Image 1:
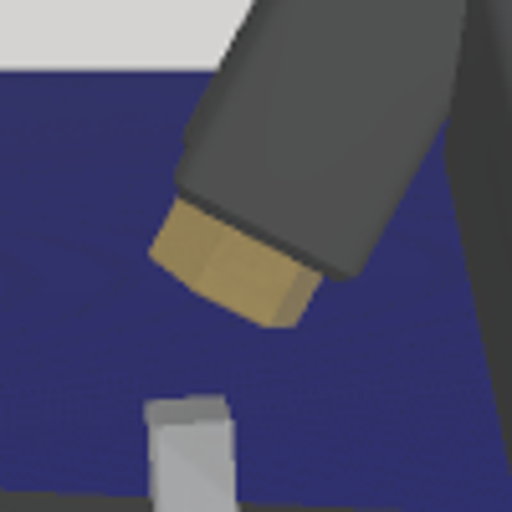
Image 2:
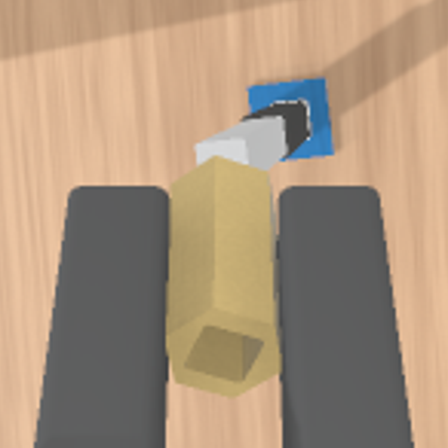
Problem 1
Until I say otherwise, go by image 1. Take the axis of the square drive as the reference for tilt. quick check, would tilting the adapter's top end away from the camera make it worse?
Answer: yes
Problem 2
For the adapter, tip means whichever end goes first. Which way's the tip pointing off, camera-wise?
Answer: Toward the camera.
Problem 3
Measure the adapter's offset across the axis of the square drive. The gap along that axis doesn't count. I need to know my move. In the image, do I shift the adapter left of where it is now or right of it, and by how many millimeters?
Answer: Left of it, 3.2 mm
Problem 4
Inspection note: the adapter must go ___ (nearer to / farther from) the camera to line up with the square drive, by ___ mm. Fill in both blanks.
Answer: Nearer to, 1.2 mm
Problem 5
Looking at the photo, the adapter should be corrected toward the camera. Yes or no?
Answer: Yes
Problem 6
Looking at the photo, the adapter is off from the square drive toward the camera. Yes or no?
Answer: No
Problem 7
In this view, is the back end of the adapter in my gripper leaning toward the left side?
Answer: No
